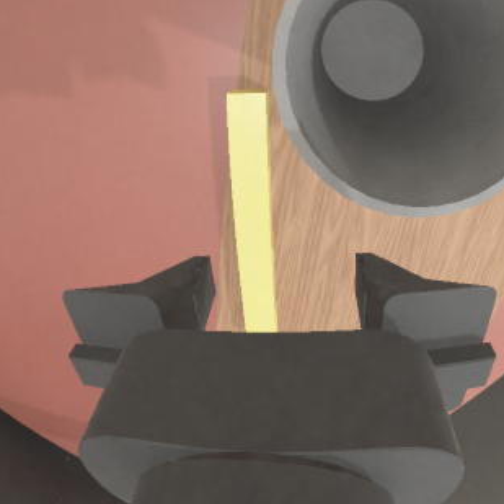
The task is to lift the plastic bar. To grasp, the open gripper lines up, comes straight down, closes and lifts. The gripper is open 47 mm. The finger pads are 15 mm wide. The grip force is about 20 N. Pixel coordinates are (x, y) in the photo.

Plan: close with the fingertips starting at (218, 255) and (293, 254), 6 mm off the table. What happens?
It's held firmly, and lifts cleanly.
